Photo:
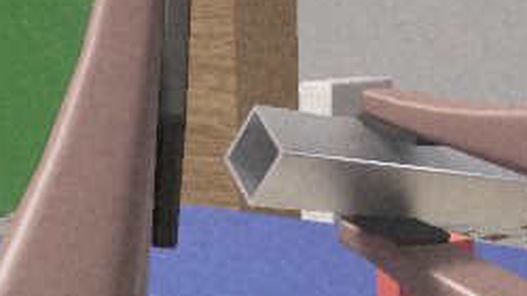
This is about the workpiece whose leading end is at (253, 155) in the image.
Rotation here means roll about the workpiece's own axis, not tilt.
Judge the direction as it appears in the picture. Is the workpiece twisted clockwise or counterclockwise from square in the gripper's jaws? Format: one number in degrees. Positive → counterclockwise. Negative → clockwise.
-26
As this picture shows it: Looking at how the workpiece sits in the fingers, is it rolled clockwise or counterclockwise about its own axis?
Clockwise
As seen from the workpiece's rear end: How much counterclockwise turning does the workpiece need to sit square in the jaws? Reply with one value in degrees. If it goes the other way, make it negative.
-26
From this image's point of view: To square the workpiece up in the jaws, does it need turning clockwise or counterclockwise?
Counterclockwise
